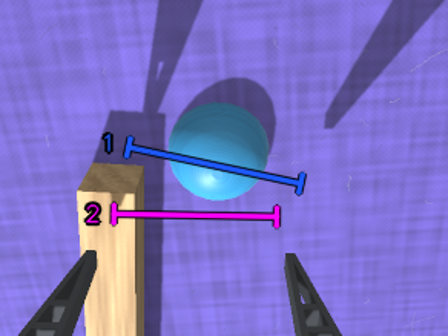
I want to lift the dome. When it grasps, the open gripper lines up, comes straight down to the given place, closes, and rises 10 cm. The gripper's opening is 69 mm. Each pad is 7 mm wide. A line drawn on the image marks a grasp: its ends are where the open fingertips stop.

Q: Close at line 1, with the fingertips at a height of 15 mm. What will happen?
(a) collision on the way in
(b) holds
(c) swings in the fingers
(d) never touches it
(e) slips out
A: e
